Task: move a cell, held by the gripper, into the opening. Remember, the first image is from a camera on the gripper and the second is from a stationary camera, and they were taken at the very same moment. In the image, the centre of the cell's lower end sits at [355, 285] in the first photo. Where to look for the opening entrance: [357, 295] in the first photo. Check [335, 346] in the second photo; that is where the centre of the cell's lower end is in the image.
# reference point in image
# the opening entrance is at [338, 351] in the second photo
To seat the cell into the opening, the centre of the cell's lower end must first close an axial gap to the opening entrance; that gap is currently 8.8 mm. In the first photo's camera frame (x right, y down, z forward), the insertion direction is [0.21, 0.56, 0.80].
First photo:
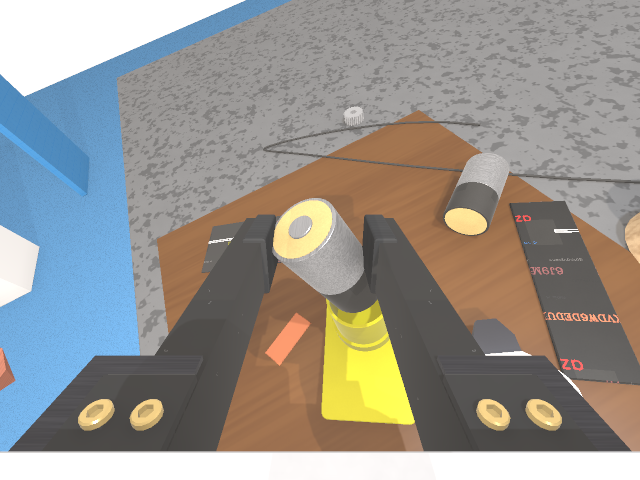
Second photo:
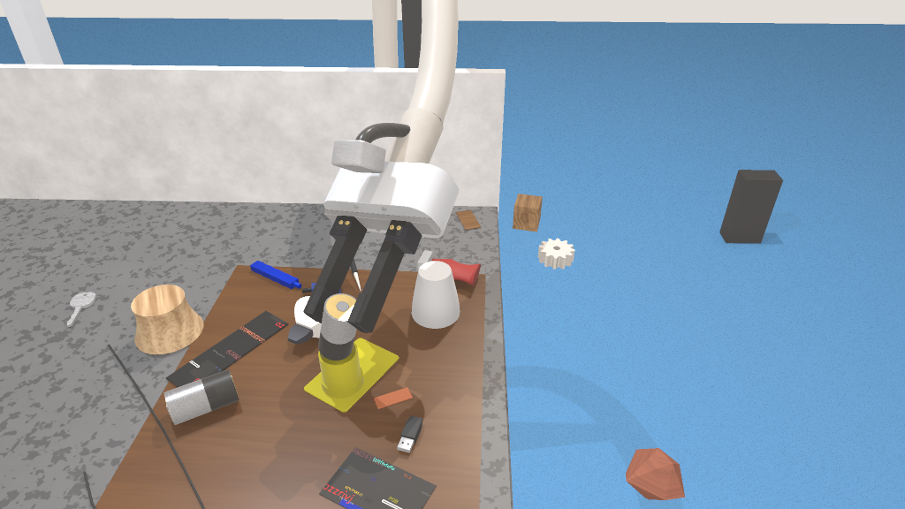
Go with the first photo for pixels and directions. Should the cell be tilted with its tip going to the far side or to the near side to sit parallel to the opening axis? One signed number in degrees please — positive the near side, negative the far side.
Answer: -3

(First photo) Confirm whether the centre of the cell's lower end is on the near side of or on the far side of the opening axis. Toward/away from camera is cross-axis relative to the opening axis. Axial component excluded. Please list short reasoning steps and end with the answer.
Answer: The first photo: tip at [355, 285], opening at [357, 295]
The second photo: tip at [335, 346], opening at [338, 351]
Let g be the gap along the axis, d the offset away from the first photo's camera, and s the offset to the right in the first photo
s ≈ 0.5 mm
In the first photo it looks 5.9 mm out along the axis: 0.41 g + 0.91 d = 5.9
In the second photo it looks 5.2 mm out along the axis: 0.72 g - 0.57 d + 0.39 s = 5.2
Solving: g = 8.9 mm, d = 2.5 mm
Final answer: Far side
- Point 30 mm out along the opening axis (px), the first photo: [351, 271]
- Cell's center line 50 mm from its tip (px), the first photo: [313, 241]
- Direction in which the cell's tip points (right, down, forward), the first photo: [0.47, 0.52, 0.71]
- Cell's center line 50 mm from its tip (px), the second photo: [341, 314]
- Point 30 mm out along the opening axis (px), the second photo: [334, 329]
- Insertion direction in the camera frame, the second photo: [0.00, 0.81, 0.58]
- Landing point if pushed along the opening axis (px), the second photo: [336, 353]
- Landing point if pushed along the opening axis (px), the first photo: [357, 291]

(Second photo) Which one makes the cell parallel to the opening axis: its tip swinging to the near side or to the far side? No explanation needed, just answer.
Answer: Near side

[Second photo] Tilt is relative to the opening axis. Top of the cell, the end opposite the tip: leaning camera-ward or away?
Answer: Camera-ward
